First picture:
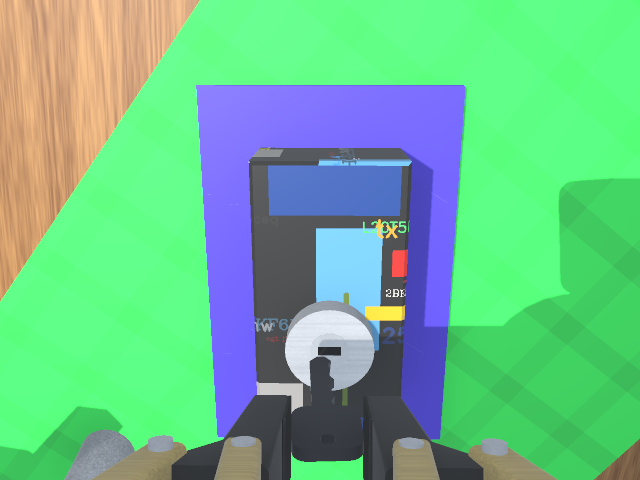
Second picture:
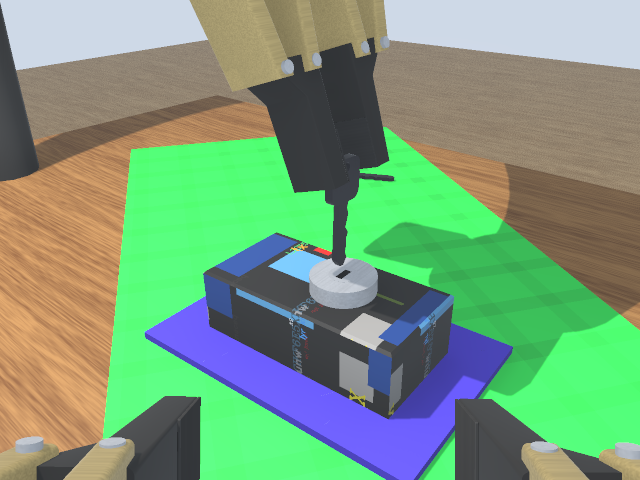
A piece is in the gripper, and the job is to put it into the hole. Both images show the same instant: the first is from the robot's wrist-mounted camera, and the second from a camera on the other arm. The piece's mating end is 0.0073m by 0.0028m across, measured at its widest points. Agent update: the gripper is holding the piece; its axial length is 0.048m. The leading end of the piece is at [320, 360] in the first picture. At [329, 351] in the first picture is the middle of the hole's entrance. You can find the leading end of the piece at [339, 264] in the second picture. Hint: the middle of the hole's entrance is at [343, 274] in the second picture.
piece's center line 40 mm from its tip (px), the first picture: [326, 435]
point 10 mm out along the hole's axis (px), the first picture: [329, 366]
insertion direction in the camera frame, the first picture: [0.02, -0.29, 0.96]
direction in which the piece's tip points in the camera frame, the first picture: [-0.04, -0.29, 0.96]
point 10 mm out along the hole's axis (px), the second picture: [343, 254]
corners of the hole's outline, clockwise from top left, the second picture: [335, 276], [345, 269], [351, 271], [341, 279]
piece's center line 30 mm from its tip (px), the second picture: [341, 199]
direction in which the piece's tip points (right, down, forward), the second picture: [-0.02, 0.90, 0.42]
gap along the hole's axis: 6 mm
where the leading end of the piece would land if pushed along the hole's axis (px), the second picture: [339, 277]
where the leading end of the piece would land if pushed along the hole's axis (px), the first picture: [320, 350]

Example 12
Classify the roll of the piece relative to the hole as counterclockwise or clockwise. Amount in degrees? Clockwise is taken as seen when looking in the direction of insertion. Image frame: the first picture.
0°

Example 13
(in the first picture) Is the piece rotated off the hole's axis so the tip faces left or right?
left

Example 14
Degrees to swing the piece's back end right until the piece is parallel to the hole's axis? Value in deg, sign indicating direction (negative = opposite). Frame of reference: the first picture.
-3

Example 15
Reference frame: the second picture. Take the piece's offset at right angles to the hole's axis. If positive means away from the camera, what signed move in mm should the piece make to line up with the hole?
+2 mm

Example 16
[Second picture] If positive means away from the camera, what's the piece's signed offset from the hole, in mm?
-2 mm

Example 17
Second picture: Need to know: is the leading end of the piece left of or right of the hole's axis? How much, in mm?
left, 2 mm

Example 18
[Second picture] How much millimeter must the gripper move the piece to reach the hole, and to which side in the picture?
2 mm to the right
